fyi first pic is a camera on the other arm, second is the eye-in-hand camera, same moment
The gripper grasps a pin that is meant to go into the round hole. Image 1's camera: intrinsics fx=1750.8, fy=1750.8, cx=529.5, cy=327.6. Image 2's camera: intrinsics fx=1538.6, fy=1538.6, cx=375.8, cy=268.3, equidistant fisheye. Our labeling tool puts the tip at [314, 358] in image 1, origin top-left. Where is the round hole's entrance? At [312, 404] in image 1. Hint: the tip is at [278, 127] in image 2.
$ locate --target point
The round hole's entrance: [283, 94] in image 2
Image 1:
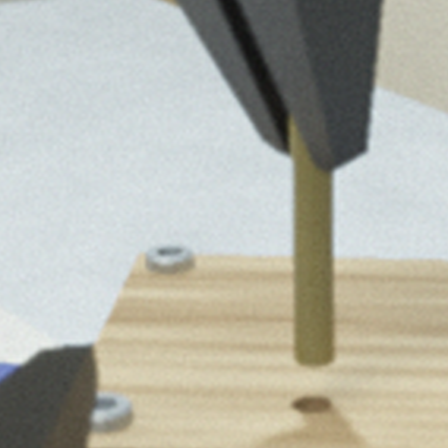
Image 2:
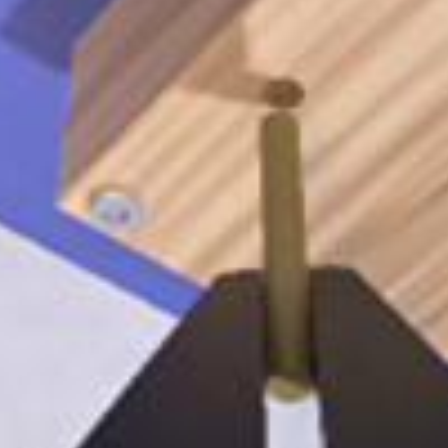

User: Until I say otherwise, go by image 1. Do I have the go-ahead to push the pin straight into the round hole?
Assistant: Not yet. Shift the pin 0.6 mm away from the camera. Then push it straight in.
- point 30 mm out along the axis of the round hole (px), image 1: [309, 157]
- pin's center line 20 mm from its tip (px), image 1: [313, 193]
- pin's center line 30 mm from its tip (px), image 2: [288, 321]
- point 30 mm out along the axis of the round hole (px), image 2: [292, 277]
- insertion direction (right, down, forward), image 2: [-0.08, -0.71, 0.70]
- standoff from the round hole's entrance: 6.1 mm
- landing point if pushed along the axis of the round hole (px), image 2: [277, 93]
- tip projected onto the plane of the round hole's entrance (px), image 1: [315, 406]
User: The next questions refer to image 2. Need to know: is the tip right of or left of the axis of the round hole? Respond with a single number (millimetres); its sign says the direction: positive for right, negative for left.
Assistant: -0.7
